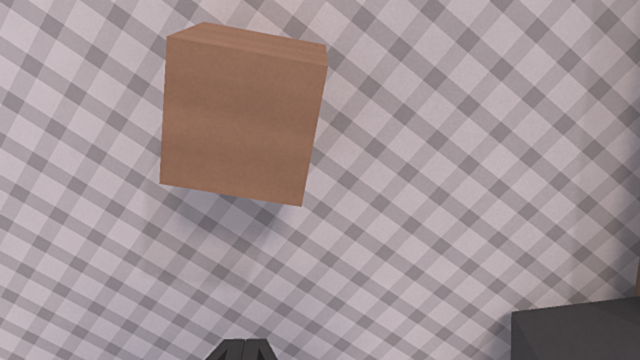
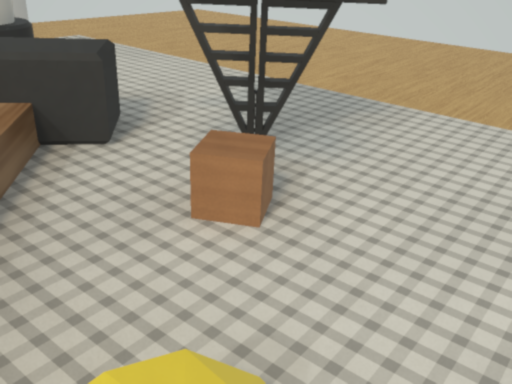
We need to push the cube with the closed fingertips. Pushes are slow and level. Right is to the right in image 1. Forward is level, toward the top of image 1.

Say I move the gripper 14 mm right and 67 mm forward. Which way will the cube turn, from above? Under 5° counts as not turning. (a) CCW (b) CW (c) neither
a

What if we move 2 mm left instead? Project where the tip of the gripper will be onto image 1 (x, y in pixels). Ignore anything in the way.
(237, 348)
